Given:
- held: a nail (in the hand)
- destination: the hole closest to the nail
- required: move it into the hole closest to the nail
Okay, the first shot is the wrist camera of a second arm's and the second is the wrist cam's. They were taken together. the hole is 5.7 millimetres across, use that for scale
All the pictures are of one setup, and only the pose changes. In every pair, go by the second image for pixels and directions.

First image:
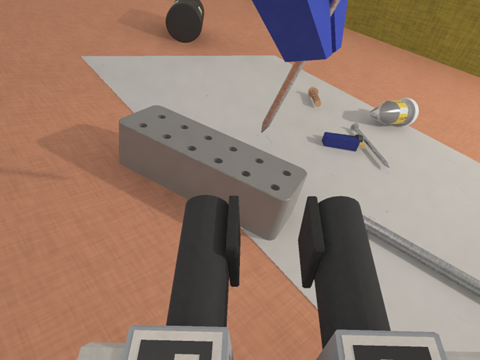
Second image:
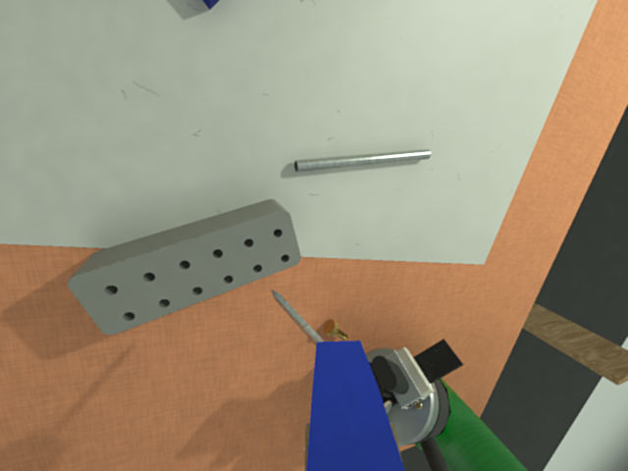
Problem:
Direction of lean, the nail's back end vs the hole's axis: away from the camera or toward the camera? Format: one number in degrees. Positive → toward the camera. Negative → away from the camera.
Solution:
-12.6
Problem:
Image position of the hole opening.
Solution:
[257, 268]

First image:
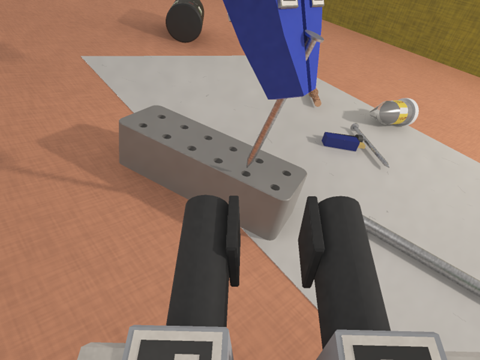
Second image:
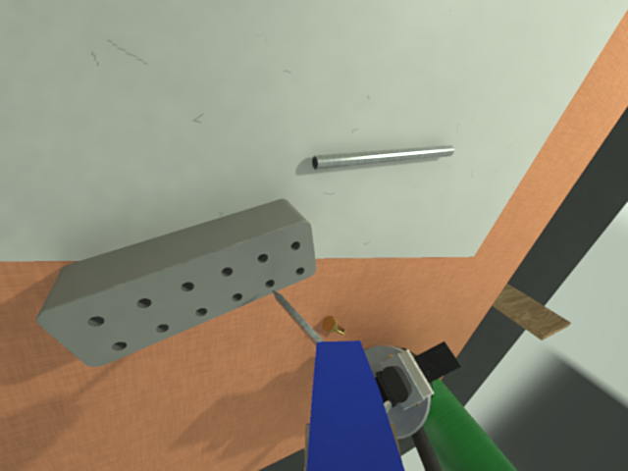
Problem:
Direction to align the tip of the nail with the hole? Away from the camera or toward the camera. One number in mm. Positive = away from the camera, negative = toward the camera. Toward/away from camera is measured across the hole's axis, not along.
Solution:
-1.1
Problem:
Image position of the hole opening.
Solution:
[269, 283]
